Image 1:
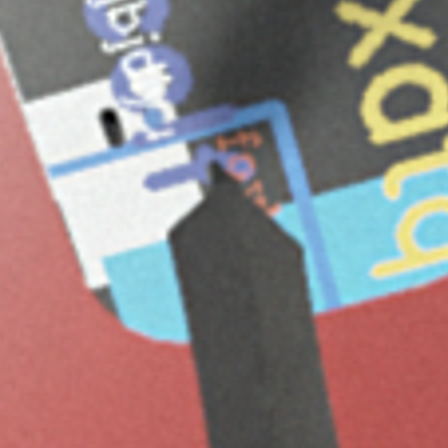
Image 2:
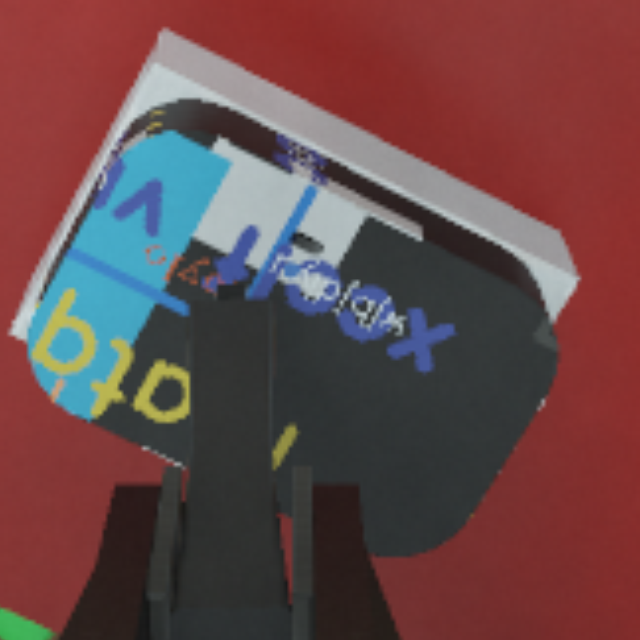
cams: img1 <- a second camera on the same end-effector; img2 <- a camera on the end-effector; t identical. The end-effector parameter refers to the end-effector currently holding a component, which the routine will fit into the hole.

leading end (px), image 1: (222, 175)
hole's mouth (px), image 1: (112, 127)
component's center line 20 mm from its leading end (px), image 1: (245, 295)
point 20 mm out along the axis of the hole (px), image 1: (124, 248)
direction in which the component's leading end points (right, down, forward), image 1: [-0.02, -0.42, 0.91]
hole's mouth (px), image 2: (306, 243)
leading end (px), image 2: (231, 289)
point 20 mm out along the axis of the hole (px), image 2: (307, 307)
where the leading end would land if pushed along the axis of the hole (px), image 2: (232, 278)
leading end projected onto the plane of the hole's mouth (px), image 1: (218, 156)
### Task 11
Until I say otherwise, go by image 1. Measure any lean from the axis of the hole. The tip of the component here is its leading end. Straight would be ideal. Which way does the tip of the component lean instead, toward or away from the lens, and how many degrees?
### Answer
Away from the lens, 2°
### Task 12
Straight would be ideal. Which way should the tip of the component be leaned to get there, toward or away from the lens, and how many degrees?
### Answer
Toward the lens, 2°
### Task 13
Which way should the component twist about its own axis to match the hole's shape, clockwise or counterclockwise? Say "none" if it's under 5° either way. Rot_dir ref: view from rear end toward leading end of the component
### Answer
clockwise
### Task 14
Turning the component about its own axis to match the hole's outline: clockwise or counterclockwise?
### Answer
clockwise
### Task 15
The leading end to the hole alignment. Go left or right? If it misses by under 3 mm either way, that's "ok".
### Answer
left
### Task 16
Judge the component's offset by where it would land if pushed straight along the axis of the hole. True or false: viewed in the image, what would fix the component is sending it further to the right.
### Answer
False
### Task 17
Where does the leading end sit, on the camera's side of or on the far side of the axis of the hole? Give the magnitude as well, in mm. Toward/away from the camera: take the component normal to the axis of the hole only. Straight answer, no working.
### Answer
4.5 mm to the far side
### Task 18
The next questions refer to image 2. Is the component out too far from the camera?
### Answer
Yes
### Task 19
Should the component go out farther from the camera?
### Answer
No
